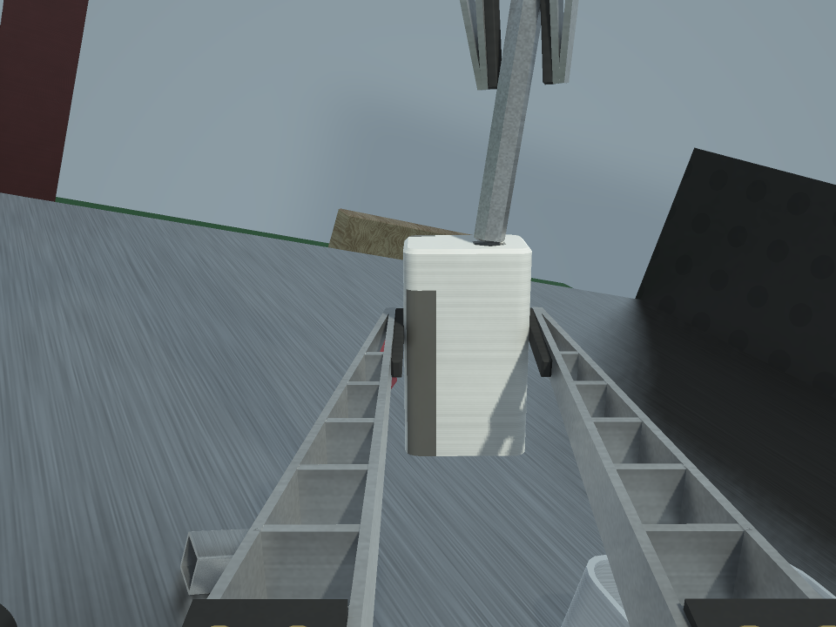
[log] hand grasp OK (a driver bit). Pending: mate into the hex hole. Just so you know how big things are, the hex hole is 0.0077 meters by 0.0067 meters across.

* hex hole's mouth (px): x=489, y=243
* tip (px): x=488, y=240
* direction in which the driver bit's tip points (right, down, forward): [-0.14, 0.95, 0.27]
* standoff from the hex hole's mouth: 1 mm
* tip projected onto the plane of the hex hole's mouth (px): x=488, y=243

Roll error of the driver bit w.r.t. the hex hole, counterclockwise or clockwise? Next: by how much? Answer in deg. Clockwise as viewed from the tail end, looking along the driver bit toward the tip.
clockwise, 22°

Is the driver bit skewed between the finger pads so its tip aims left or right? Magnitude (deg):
left, 11°

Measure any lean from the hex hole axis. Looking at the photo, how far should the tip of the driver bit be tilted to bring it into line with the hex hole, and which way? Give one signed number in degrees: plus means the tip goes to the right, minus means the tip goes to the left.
8°
